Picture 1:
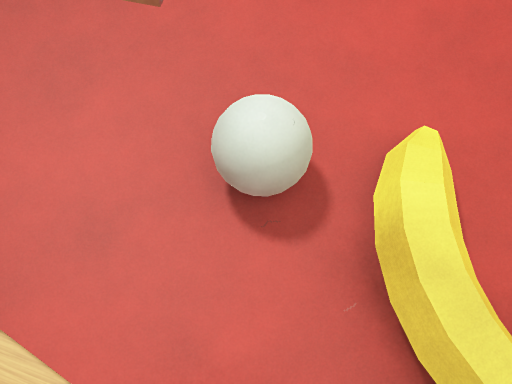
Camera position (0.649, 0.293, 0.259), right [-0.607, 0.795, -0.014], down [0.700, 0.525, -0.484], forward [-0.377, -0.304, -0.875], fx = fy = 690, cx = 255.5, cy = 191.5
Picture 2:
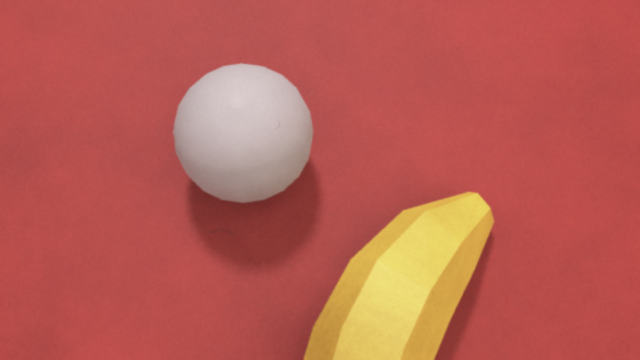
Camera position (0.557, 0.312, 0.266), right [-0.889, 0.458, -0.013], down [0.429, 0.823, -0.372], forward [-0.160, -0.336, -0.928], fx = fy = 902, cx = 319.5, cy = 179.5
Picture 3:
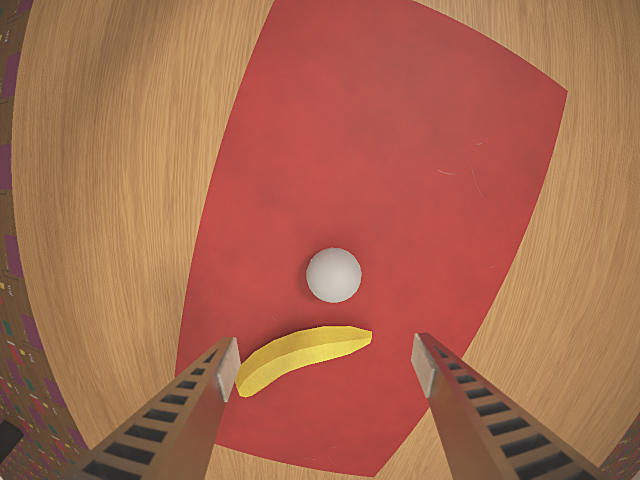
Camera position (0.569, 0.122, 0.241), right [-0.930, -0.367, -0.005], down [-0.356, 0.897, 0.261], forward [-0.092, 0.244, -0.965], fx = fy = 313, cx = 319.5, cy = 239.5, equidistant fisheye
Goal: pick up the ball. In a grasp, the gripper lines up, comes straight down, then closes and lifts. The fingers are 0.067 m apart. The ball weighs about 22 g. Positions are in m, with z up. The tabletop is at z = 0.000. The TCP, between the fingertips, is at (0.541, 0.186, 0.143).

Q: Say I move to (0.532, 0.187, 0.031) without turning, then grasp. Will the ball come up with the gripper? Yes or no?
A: No
